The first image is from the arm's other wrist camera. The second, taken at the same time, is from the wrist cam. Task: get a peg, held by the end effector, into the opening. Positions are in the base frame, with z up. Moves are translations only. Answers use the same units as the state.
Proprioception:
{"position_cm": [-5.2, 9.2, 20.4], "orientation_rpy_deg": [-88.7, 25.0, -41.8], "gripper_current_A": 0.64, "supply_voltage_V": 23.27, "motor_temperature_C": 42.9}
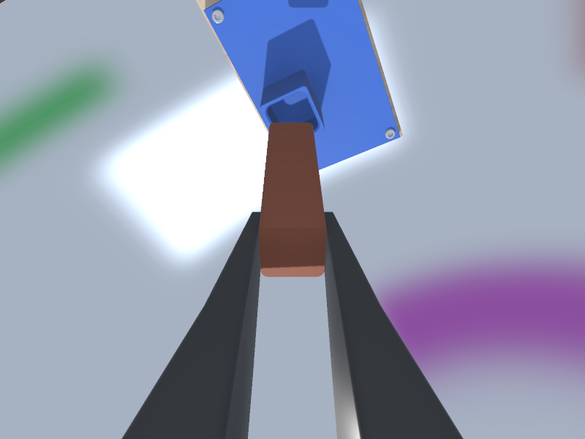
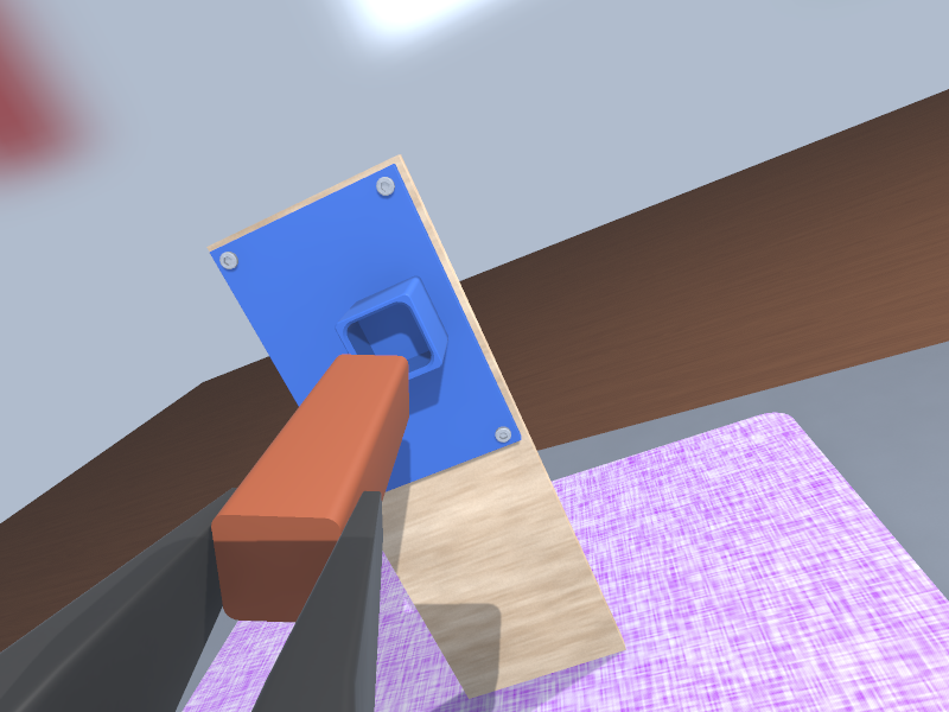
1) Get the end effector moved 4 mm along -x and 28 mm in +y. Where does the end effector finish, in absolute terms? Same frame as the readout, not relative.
[-5.6, 12.0, 20.4]
